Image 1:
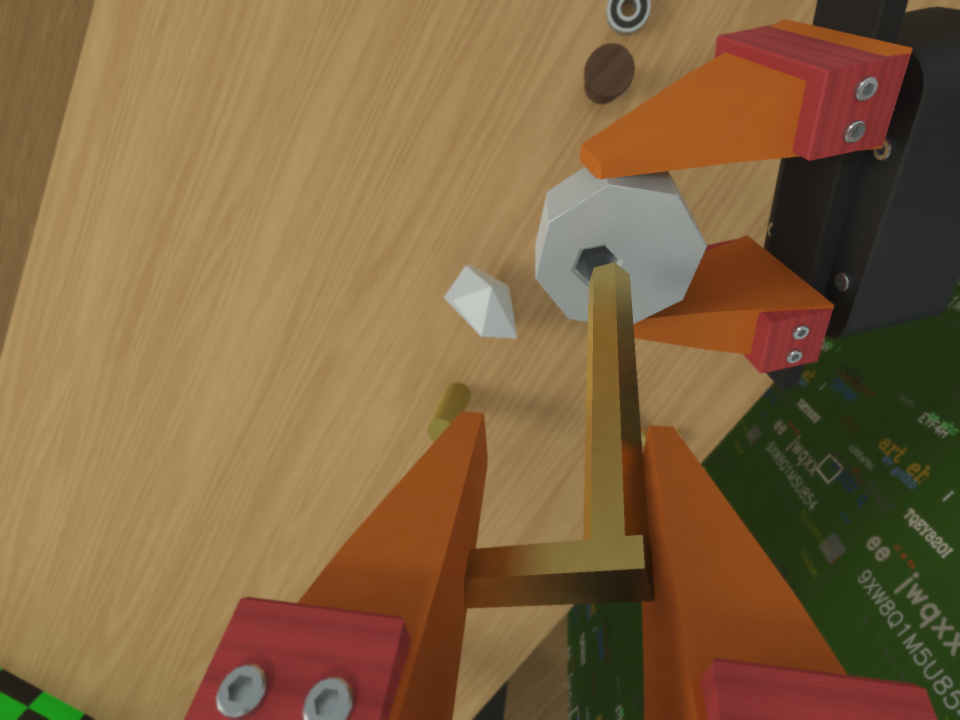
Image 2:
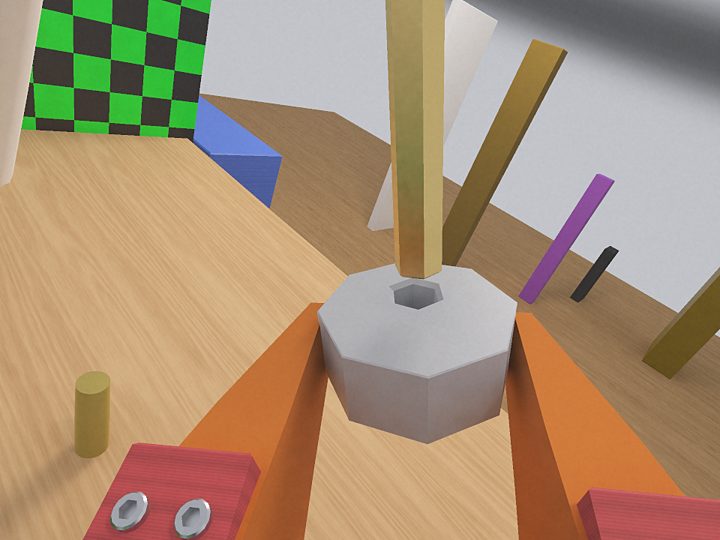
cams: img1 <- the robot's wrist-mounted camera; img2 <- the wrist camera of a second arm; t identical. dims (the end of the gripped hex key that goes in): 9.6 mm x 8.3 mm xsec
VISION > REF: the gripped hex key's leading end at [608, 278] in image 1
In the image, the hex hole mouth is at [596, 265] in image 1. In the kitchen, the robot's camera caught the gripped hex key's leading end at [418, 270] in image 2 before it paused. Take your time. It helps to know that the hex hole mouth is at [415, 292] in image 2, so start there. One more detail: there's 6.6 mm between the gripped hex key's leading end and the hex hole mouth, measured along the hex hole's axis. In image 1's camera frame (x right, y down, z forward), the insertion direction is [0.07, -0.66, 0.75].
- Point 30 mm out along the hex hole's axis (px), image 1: [609, 346]
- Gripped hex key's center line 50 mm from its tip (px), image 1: [612, 449]
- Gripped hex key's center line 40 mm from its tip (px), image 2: [415, 46]
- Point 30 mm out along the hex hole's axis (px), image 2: [414, 150]
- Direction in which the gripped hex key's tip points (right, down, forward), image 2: [0.07, 0.91, 0.41]
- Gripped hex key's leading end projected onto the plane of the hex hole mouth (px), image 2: [418, 298]
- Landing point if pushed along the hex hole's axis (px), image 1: [606, 262]
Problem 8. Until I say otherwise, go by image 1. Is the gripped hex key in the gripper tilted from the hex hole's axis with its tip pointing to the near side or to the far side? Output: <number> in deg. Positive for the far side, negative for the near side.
0
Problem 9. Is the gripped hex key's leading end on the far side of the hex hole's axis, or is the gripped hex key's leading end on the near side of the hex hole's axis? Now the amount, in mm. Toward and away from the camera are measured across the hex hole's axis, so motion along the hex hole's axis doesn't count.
Near side, 0.3 mm
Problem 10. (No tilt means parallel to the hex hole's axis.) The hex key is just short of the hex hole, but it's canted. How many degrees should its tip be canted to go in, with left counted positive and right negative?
+5°
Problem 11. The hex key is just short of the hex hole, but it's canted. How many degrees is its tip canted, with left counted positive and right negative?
-5°
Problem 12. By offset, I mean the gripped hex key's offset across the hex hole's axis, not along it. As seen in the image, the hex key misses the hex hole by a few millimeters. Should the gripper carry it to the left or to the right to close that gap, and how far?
To the left, 2.3 mm
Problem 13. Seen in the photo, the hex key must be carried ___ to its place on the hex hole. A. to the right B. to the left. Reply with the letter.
B
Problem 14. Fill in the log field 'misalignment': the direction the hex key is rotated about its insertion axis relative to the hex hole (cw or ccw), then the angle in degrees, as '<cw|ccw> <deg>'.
ccw 8
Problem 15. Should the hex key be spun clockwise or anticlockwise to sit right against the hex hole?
clockwise
